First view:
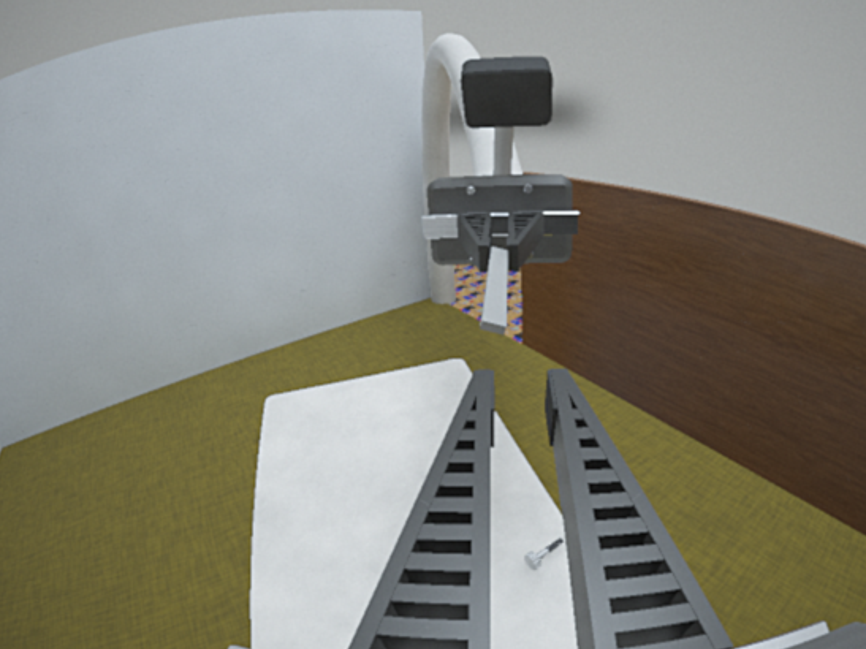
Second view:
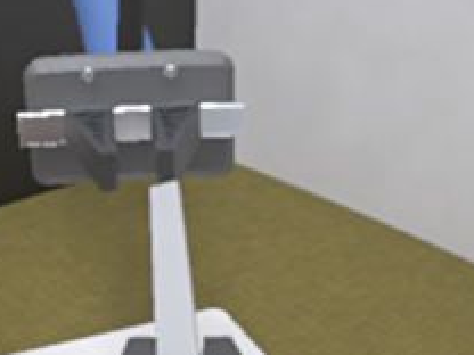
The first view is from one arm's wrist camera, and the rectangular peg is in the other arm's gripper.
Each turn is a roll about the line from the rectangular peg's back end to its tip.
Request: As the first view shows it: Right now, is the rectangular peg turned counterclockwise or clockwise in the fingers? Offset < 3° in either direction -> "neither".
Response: Clockwise
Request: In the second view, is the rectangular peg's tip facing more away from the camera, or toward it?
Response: Away
